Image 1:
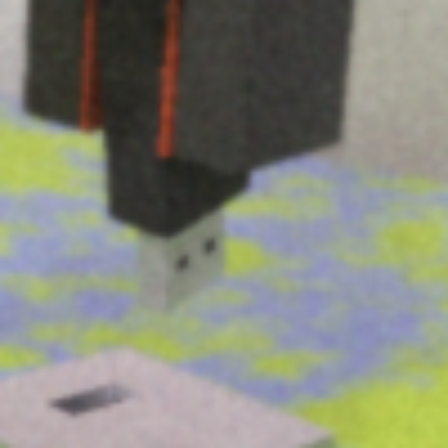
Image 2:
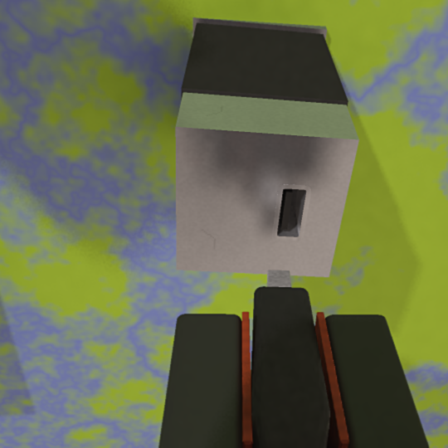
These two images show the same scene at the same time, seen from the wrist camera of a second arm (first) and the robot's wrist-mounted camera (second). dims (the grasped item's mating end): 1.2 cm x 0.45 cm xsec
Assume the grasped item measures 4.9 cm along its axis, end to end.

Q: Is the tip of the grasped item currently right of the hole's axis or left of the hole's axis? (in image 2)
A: Left
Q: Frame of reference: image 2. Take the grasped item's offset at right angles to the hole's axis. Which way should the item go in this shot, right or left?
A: It should go right.
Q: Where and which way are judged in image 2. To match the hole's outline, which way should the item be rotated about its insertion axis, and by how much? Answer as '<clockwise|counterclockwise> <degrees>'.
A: clockwise 3
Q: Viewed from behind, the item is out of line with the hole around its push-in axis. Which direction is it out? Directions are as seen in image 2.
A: Counterclockwise
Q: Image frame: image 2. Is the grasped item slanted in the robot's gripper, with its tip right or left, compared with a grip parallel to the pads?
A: Right
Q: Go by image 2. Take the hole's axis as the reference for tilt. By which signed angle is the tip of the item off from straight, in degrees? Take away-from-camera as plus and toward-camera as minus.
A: +16°
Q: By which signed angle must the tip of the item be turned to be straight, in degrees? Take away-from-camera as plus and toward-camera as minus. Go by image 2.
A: -16°
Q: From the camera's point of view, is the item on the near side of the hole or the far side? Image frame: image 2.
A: The far side.
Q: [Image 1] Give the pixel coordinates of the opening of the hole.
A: (94, 399)
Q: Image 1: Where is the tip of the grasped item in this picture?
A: (183, 289)
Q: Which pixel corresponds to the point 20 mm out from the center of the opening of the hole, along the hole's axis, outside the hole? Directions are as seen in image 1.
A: (111, 242)
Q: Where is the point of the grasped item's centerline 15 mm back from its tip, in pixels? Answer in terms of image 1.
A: (179, 181)
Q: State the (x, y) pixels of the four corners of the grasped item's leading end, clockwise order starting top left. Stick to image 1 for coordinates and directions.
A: (138, 304), (198, 264), (226, 275), (166, 315)
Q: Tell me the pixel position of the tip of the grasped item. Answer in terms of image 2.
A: (277, 296)
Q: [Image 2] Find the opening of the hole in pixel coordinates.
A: (291, 213)
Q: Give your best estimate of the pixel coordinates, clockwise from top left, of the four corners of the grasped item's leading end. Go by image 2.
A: (267, 269), (289, 269), (286, 321), (264, 321)
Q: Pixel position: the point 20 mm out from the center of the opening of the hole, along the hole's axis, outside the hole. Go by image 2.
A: (299, 277)
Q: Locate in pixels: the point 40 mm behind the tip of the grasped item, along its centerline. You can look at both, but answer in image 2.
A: (286, 438)
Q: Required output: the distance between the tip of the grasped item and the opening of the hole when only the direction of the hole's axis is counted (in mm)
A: 13.0 mm
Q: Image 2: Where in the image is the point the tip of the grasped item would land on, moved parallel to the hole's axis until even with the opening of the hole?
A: (274, 255)
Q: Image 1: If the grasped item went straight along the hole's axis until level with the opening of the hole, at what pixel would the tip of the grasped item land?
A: (170, 386)
